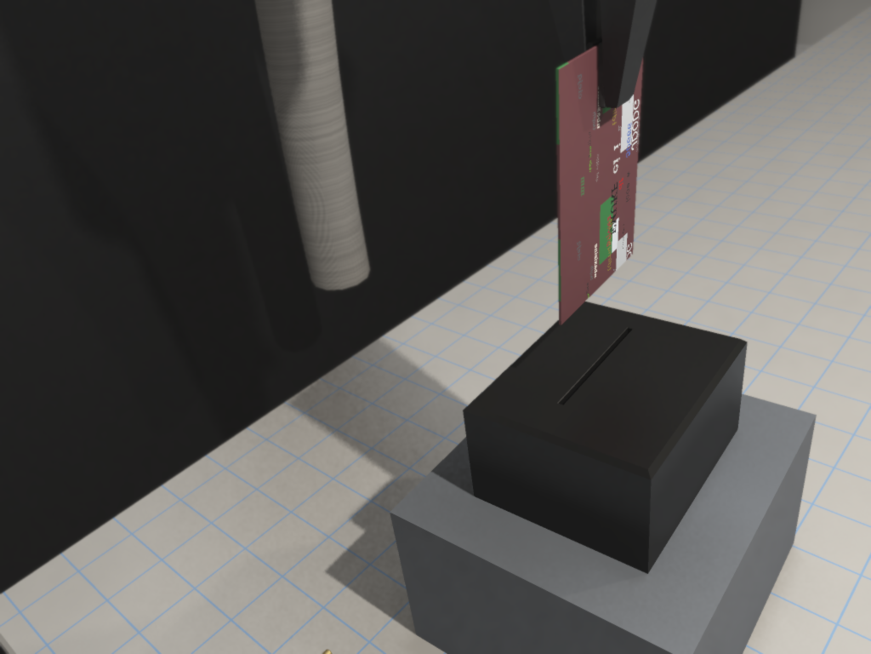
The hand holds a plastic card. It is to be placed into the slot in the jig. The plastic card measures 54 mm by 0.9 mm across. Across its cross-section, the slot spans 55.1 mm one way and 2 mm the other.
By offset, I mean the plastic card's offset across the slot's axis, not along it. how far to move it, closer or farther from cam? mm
closer, 6.3 mm
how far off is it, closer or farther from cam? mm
farther, 6.3 mm
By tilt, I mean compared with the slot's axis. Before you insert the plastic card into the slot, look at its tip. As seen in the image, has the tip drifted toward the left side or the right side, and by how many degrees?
The left side, 2 degrees
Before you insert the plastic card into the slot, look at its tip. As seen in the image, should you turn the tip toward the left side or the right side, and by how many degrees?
The right side, 2 degrees
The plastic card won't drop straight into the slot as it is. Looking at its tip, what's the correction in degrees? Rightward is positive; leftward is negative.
+2°
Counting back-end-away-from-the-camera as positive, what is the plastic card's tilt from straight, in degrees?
-3 degrees
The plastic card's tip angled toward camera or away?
away
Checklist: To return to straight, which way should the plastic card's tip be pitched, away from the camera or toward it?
The tip should be pitched 3° toward the camera.
